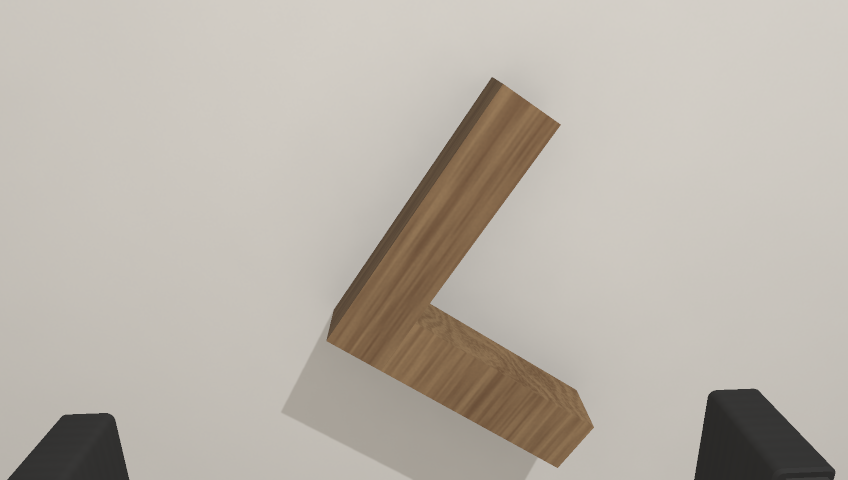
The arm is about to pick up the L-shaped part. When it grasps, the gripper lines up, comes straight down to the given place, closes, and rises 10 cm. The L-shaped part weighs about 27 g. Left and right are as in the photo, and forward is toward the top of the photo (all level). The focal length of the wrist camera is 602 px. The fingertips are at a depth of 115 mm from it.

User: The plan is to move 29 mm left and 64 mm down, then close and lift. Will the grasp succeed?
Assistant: Yes.
